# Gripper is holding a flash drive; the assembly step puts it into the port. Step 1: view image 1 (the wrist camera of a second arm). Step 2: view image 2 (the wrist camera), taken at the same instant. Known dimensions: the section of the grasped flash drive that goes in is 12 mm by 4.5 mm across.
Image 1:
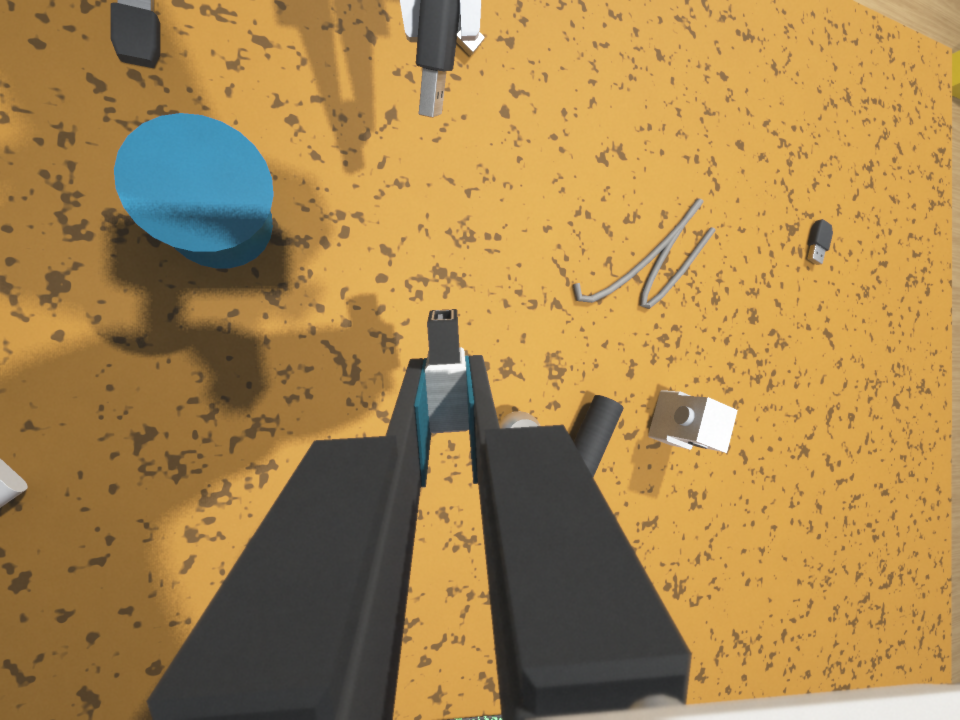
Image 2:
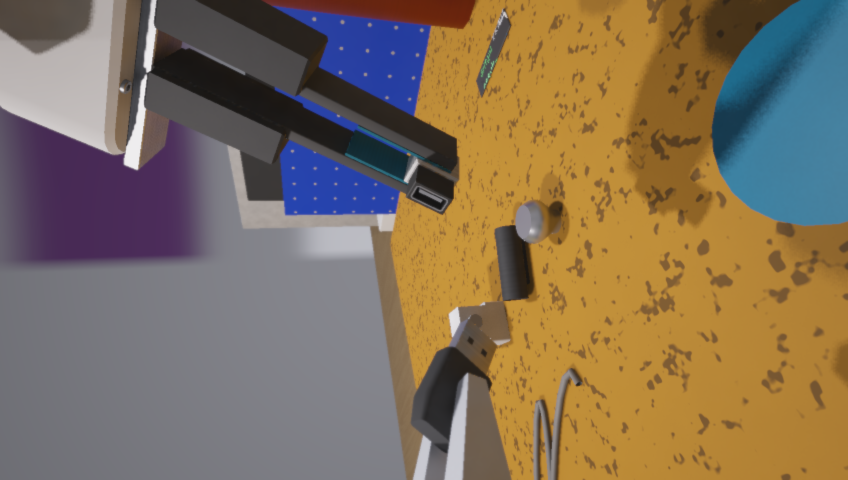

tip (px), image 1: (430, 114)
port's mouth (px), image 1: (442, 314)
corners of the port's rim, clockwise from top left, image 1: (434, 310), (451, 310), (451, 319), (433, 320)
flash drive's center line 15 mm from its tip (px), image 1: (436, 56)
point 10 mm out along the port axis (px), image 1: (440, 281)
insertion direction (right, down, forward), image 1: [0.04, 0.95, 0.31]
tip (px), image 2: (478, 334)
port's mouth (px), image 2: (429, 198)
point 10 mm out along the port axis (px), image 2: (427, 213)
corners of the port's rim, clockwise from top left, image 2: (417, 186), (447, 200), (440, 210), (411, 196)
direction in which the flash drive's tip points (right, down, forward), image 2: [0.40, -0.58, 0.71]
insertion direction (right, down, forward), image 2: [0.06, -0.61, 0.79]
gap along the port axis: 57.6 mm
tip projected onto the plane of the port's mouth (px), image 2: (474, 219)
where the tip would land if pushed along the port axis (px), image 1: (442, 302)
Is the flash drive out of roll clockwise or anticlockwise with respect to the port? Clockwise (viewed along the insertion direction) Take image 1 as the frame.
clockwise
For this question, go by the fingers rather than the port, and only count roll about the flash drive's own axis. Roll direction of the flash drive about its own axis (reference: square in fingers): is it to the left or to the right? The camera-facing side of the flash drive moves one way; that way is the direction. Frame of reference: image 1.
left
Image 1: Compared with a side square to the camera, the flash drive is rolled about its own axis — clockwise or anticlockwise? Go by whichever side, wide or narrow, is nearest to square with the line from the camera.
clockwise
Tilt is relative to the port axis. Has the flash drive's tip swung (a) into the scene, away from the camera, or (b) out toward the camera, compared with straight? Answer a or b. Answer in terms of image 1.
a
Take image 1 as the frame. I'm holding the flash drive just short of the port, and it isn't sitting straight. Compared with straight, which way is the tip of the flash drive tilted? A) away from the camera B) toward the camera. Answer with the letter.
A
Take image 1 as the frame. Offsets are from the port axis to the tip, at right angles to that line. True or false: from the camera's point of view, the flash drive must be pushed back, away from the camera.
False
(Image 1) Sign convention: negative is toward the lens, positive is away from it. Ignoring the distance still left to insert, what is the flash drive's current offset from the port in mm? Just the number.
19.8
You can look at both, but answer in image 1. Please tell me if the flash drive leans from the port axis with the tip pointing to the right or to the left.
left
